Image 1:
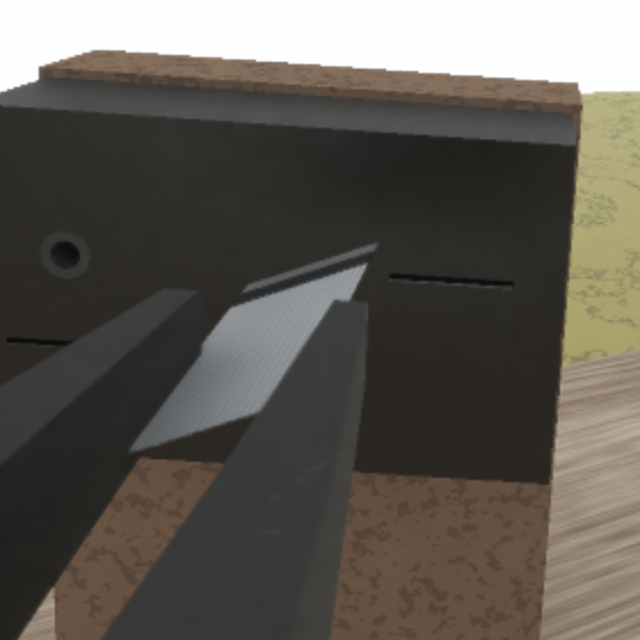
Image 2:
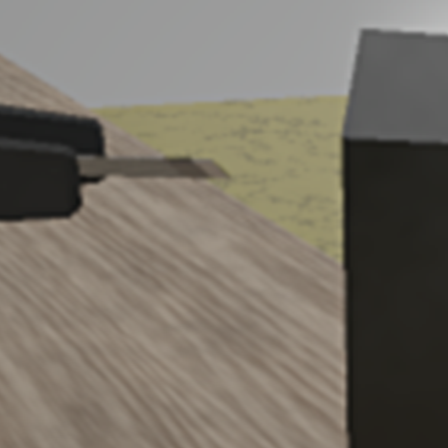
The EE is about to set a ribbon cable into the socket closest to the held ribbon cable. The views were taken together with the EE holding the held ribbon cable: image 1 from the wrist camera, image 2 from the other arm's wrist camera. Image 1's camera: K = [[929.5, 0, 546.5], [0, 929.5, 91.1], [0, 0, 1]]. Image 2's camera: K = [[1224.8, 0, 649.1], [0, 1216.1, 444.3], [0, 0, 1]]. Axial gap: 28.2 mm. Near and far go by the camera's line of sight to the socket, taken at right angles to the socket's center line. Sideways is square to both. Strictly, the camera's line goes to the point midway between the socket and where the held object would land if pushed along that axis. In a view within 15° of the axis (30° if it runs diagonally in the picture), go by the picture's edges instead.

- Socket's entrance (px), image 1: (451, 281)
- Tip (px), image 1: (312, 264)
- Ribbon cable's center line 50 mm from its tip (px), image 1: (221, 405)
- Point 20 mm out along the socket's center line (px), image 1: (441, 318)
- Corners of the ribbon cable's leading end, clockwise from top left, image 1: (251, 283), (374, 243), (374, 245), (252, 285)
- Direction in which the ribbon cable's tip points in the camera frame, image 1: [0.01, -0.22, 0.98]
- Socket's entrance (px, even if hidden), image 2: (348, 264)
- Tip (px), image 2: (222, 169)
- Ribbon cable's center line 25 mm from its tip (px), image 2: (104, 167)
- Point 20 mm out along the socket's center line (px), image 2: (252, 261)
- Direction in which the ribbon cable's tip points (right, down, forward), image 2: [0.98, -0.02, 0.18]
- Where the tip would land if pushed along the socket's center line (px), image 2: (351, 175)
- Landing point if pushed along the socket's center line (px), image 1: (343, 218)
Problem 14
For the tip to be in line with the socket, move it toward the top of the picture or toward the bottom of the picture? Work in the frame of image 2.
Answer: Down
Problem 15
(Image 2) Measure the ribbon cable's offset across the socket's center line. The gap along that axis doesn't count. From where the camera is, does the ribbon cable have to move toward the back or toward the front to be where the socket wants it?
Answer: front
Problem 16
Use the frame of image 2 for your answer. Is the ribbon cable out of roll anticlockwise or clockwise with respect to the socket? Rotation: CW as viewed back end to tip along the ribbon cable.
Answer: Anticlockwise
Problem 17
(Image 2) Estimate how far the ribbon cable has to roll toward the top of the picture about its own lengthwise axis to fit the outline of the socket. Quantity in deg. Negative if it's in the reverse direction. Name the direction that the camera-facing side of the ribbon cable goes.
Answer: -23
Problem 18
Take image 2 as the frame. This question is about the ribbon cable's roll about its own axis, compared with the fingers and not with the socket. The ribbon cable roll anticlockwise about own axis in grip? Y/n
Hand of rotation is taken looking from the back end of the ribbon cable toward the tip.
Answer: Yes
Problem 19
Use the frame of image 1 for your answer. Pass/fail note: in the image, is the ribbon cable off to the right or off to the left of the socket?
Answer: Off to the left
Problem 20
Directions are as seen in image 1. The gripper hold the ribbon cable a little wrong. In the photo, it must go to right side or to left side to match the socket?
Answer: Right side
